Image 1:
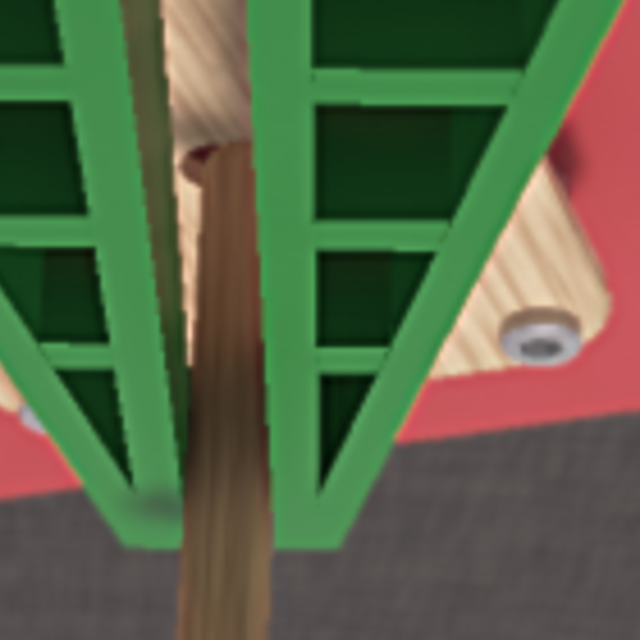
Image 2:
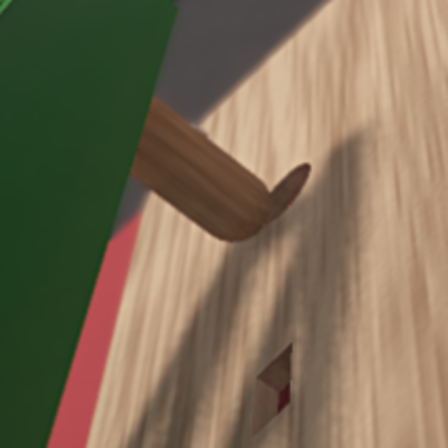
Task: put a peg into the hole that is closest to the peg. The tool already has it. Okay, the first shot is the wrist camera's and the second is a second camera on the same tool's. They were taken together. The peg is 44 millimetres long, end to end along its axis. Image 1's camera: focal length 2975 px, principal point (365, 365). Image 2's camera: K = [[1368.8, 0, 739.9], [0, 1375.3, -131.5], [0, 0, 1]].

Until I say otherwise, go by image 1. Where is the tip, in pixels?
(244, 147)

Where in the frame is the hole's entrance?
(224, 168)

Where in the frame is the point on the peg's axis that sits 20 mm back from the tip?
(231, 421)

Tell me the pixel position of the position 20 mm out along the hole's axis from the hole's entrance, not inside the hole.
(214, 439)

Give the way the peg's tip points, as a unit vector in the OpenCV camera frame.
[0.02, -0.88, 0.47]

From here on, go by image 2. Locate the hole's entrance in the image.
(283, 193)

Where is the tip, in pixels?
(260, 226)

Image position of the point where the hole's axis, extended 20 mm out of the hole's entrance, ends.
(80, 38)

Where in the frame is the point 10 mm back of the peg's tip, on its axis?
(161, 149)

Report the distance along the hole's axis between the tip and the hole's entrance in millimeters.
0.2 mm

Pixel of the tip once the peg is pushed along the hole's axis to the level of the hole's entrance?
(262, 227)

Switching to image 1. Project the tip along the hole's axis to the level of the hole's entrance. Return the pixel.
(244, 145)

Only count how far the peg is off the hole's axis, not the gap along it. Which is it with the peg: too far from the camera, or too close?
Too close to the camera, 2.9 mm.

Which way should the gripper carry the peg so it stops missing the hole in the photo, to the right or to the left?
It should carry it to the left.

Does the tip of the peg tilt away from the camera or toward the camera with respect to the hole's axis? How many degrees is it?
0°
